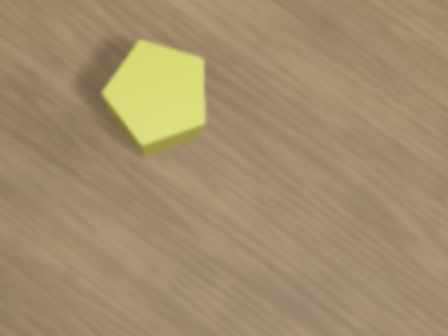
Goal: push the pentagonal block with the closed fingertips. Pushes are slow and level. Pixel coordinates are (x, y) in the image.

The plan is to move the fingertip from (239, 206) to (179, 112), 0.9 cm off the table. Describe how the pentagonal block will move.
It slides, and turns counterclockwise by about 25° (seen from above).
